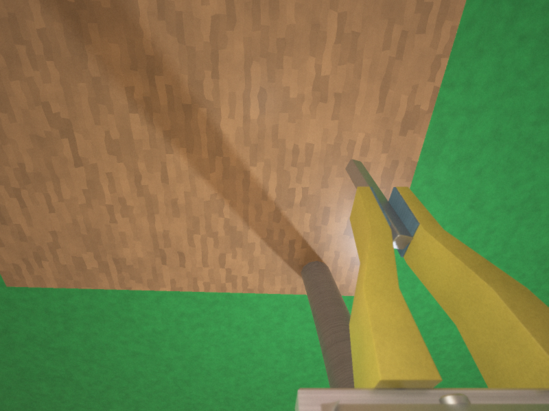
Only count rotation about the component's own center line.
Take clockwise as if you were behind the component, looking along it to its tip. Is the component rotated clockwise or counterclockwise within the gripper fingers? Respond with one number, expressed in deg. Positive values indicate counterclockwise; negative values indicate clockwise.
-19
